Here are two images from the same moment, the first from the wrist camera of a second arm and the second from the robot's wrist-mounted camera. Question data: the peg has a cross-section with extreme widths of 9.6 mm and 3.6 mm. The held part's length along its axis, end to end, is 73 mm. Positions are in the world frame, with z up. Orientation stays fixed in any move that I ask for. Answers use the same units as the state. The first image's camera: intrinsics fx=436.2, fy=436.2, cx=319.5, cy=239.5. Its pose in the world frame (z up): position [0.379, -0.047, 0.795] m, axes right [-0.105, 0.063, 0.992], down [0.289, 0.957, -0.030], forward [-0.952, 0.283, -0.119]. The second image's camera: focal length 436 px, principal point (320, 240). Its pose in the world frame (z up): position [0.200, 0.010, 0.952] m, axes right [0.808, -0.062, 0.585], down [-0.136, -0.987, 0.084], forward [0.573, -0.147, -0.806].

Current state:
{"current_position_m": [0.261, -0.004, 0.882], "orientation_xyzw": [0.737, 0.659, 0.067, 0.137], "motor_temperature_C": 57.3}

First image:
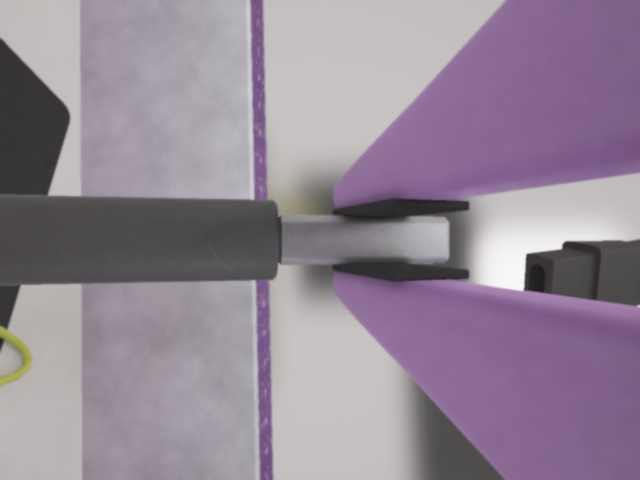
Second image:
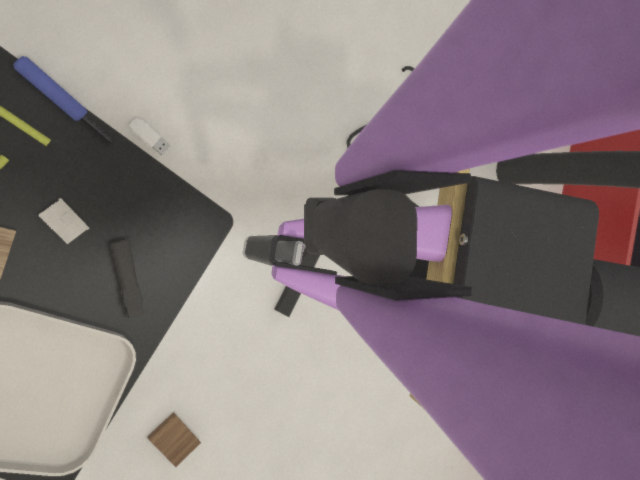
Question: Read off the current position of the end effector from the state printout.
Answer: [0.261, -0.004, 0.882]
